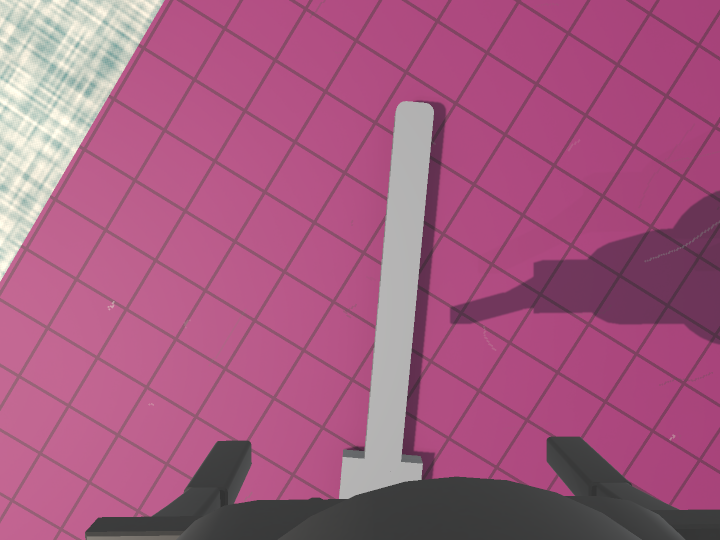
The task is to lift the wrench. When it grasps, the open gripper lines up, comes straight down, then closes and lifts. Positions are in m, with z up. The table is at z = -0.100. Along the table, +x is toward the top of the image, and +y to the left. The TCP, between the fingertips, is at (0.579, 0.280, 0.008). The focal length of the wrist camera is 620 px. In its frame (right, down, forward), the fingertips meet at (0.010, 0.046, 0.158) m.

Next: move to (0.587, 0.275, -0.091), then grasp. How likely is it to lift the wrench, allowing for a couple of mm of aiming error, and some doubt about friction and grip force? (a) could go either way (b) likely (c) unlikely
a

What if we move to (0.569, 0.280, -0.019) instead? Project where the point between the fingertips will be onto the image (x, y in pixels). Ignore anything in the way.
(392, 450)

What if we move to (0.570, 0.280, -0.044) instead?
(388, 422)
